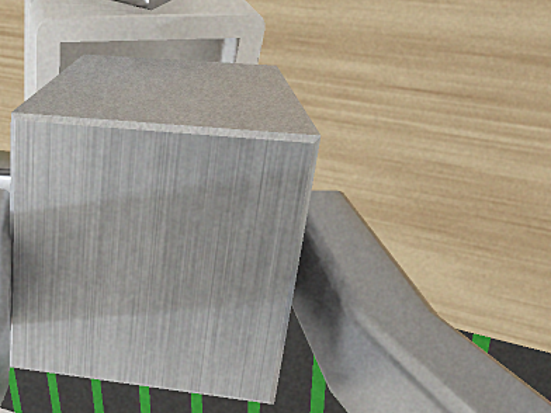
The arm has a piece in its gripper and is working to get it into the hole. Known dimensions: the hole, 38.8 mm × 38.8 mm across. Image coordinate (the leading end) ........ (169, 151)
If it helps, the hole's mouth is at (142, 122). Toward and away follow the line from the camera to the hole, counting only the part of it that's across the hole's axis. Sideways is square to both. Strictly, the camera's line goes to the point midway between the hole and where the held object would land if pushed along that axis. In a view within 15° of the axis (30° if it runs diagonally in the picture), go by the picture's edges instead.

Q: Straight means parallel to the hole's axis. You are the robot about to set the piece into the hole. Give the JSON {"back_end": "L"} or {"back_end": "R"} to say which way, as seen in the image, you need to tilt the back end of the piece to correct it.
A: {"back_end": "R"}

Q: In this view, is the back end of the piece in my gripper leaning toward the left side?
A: Yes

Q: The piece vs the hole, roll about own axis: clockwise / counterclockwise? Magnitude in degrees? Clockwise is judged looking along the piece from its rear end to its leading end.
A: 0.0°

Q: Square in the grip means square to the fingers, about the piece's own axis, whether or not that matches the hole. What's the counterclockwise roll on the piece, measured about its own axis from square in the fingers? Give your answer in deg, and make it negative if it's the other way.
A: -1.0

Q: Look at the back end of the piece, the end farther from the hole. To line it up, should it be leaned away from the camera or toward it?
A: Away

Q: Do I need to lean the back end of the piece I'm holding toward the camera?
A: No.

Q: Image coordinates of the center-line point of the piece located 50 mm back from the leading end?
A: (152, 236)

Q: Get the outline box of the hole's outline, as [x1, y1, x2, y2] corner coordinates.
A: [55, 37, 240, 198]

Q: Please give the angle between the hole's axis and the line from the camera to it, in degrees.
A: 30.6°

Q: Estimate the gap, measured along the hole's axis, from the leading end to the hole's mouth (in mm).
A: 13.5 mm

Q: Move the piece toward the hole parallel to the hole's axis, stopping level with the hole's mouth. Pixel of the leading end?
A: (154, 122)

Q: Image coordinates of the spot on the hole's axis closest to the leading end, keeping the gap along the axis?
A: (156, 152)

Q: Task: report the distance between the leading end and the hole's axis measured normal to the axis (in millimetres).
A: 2.8 mm
